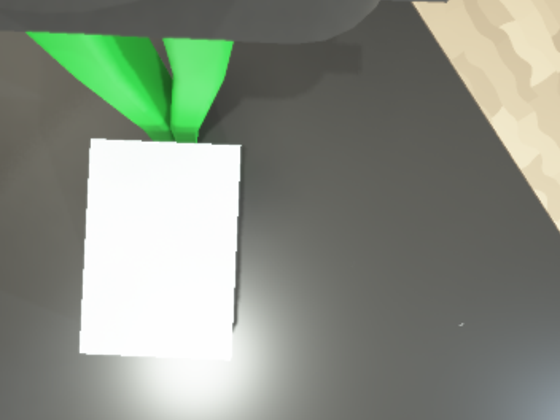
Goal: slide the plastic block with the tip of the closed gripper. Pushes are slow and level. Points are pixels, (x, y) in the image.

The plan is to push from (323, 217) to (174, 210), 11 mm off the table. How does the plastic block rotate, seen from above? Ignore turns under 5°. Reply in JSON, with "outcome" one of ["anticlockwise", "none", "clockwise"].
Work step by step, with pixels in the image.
In the image, it goes mostly left.
The center of mass is at (168, 251). Projected to the push's height, it's at (172, 253).
The push's line passes above the center of mass.
Pushing left, above the center of mass, turns it counterclockwise.
Answer: {"outcome": "anticlockwise"}
